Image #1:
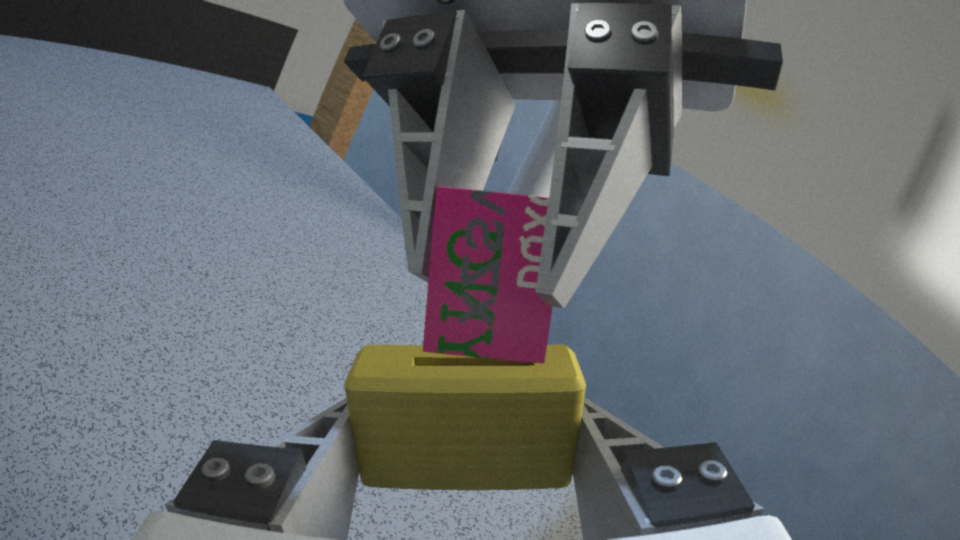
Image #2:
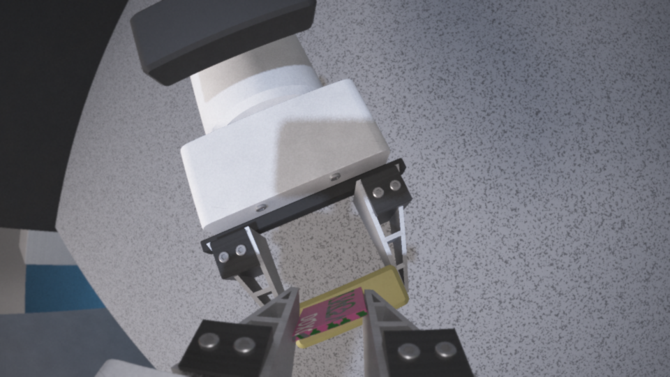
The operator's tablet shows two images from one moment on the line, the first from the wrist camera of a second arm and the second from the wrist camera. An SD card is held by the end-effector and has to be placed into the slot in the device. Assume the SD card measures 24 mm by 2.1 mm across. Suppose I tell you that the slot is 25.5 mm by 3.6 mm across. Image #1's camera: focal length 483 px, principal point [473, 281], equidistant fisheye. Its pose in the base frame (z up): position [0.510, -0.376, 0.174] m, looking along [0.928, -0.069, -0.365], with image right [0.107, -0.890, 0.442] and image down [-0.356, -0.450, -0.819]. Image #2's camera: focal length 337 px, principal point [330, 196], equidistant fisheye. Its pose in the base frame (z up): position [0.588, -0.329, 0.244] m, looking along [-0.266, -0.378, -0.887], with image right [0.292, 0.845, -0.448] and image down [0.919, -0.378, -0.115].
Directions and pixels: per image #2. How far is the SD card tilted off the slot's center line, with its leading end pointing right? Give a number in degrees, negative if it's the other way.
+1.2

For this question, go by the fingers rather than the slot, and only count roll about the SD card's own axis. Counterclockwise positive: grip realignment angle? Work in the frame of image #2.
-24.0°

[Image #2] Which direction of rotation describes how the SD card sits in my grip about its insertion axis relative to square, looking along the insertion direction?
Counterclockwise

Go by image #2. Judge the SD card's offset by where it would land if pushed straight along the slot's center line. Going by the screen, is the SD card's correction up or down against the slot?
The correction is down on the screen.

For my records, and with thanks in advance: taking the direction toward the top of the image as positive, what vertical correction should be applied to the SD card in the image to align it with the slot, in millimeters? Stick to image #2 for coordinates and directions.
-3.6 mm

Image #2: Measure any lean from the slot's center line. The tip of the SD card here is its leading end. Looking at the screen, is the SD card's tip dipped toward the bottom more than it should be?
No
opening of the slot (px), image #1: [473, 361]
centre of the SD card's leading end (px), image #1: [483, 356]
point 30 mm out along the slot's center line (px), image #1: [473, 221]
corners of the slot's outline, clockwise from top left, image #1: [413, 357], [533, 357], [535, 365], [411, 365]
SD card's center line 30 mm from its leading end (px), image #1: [500, 203]
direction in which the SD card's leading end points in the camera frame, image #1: [-0.10, 0.98, 0.18]
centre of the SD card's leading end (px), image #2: [332, 300]
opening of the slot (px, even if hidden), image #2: [342, 309]
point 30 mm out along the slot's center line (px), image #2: [343, 314]
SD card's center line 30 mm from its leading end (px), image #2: [329, 324]
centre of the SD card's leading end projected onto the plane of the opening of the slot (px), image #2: [333, 300]
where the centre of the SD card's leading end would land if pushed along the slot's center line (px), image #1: [483, 373]
